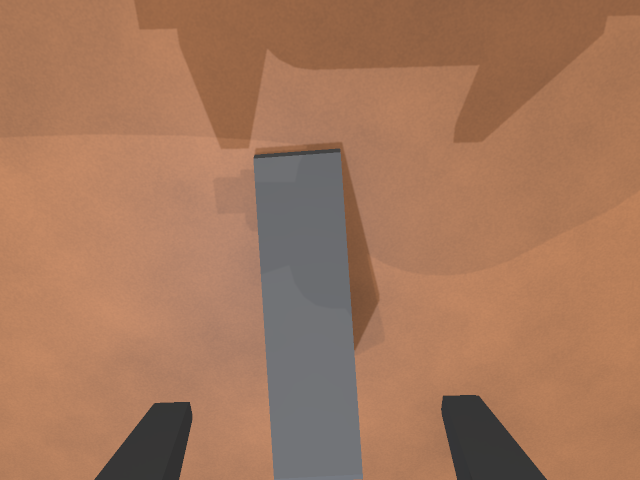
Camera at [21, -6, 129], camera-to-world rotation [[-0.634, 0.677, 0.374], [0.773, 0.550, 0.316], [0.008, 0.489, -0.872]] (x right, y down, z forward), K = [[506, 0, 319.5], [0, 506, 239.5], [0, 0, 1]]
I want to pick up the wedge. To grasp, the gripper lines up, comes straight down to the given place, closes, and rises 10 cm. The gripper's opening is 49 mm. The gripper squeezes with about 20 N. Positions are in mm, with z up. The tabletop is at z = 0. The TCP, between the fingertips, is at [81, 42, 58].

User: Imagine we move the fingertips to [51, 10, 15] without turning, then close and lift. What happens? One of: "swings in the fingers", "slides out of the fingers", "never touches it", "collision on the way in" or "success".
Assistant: never touches it

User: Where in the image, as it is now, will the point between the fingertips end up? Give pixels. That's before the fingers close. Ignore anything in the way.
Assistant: [289, 124]

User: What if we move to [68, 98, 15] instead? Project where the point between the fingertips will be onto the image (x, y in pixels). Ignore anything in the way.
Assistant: [491, 354]

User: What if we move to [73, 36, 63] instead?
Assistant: [313, 387]
